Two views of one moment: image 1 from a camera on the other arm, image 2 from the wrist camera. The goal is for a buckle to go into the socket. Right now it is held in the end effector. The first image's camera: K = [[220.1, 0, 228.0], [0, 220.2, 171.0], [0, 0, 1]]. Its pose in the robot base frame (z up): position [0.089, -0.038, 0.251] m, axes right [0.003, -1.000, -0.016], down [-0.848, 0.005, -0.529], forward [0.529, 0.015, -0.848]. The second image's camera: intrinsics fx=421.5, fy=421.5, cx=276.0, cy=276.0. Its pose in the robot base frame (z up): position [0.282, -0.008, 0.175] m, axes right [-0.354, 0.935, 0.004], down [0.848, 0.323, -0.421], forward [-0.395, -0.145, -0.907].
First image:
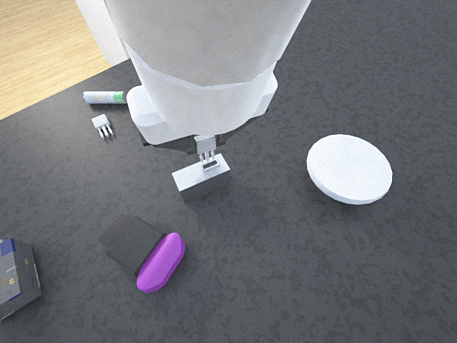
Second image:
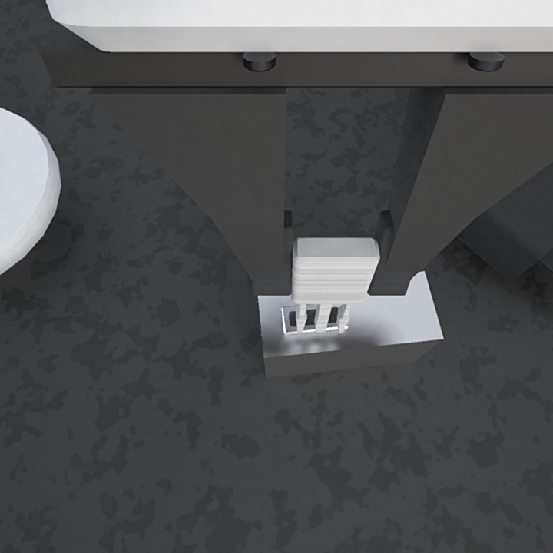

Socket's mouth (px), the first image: x=210, y=164
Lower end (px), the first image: x=207, y=159
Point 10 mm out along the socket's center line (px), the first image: x=209, y=159
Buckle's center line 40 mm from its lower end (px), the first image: x=205, y=140
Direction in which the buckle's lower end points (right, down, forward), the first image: [-0.03, 0.44, 0.90]
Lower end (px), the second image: x=319, y=326
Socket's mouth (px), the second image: x=314, y=316
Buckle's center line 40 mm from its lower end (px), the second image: x=333, y=261
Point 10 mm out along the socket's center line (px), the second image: x=317, y=306
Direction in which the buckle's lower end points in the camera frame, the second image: [0.00, 0.52, 0.86]
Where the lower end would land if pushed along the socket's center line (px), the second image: x=318, y=329
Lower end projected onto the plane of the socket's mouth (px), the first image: x=207, y=161
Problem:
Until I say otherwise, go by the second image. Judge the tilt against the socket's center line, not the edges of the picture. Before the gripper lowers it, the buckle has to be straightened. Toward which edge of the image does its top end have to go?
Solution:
Right
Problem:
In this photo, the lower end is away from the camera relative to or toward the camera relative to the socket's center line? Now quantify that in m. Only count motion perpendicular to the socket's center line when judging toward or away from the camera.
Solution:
Toward, 0.0042 m
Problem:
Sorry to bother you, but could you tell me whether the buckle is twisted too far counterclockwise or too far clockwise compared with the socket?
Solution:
Clockwise
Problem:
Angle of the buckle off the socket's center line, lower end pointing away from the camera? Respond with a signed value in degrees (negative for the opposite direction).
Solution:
-5.8
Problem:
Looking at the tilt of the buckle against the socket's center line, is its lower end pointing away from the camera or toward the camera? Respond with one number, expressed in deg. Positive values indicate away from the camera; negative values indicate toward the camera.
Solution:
-5.8
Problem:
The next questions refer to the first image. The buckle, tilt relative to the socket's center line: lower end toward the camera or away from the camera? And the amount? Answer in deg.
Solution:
Away, 6.0 deg
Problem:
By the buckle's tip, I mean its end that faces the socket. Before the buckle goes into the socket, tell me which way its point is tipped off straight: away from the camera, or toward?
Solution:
Away
